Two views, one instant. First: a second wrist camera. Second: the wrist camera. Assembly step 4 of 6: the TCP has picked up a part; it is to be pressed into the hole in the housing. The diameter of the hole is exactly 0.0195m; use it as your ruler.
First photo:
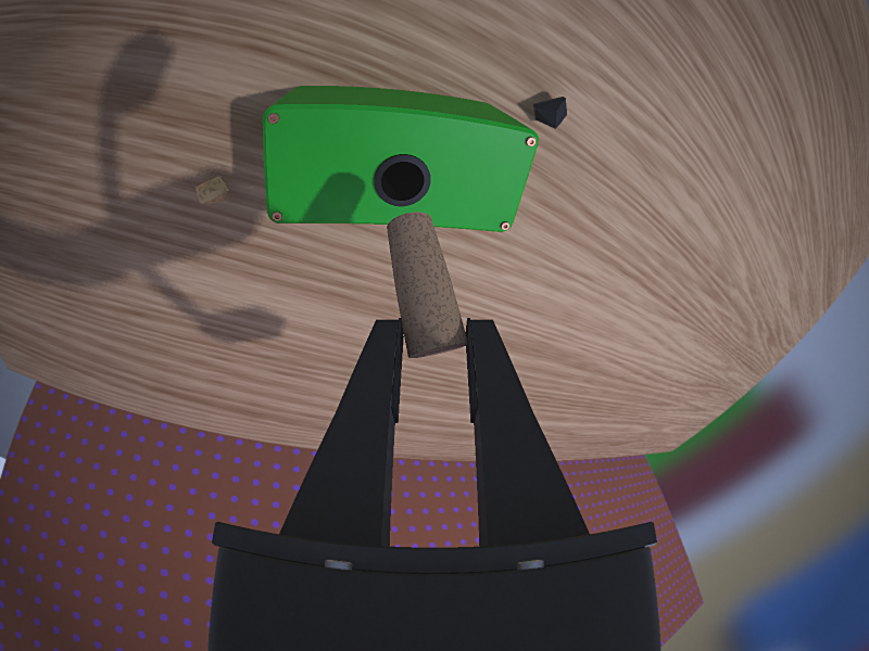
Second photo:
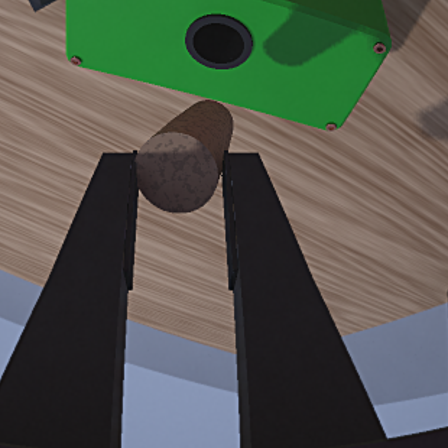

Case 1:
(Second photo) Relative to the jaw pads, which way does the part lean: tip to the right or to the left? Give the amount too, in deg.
Right, 13°
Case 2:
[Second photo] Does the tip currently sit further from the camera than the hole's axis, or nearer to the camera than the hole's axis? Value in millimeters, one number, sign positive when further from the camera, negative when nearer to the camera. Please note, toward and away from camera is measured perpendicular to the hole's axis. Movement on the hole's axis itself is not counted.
0
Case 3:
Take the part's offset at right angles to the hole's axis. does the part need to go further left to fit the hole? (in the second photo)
yes
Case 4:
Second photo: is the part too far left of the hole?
no
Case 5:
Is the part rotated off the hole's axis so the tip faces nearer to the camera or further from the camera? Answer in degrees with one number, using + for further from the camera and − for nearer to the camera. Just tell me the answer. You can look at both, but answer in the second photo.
33
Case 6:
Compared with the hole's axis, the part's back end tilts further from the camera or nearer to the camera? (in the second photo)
Nearer
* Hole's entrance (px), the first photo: (402, 181)
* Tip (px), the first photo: (409, 223)
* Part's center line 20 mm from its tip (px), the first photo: (421, 276)
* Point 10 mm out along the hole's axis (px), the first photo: (405, 190)
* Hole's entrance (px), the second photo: (218, 44)
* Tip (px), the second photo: (208, 124)
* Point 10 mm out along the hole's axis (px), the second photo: (214, 61)
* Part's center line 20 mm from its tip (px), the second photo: (196, 142)
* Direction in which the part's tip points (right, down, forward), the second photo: [0.22, -0.32, 0.92]
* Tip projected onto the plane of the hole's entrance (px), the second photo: (223, 45)
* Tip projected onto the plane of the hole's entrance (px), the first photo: (398, 181)
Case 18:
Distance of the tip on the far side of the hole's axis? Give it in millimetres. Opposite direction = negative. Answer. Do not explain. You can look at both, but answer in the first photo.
-1
